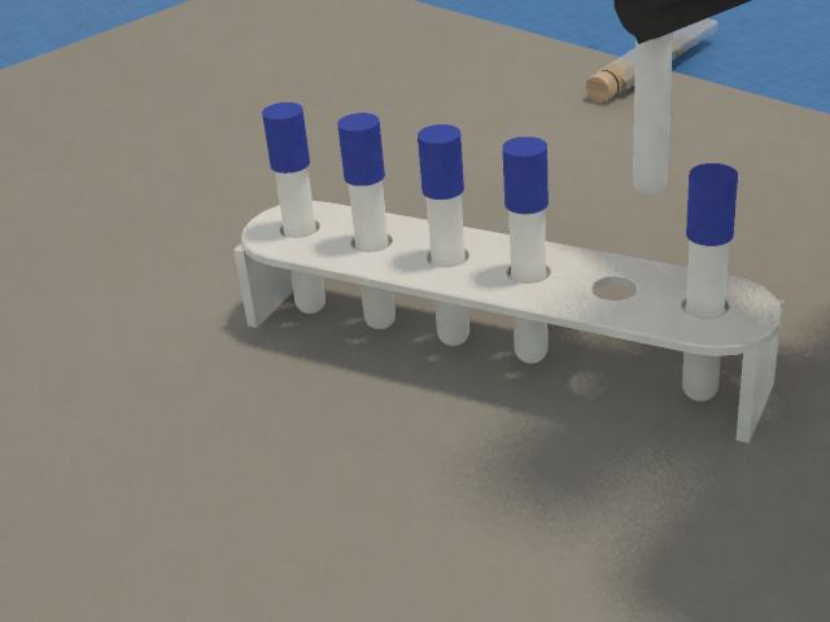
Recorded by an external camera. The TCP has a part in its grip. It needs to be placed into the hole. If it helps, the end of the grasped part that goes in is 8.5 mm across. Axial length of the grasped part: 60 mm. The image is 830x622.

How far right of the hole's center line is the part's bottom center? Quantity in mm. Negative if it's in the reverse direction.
8.0

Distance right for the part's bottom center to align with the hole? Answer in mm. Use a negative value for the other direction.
-8.0

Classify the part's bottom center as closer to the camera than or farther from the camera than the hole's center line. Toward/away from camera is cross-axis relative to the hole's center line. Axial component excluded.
farther

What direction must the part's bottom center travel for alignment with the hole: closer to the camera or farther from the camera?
closer

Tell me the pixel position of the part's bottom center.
(649, 192)

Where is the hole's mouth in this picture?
(614, 287)

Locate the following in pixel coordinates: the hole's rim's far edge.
(614, 275)

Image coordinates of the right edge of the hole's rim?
(636, 288)

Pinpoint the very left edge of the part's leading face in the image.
(641, 192)

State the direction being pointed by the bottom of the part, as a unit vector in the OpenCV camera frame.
[0.08, 0.83, 0.55]

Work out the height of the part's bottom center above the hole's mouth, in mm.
7.7 mm

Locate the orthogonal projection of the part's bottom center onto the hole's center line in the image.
(614, 259)

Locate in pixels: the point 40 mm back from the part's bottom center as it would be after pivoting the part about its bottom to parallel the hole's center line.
(654, 42)
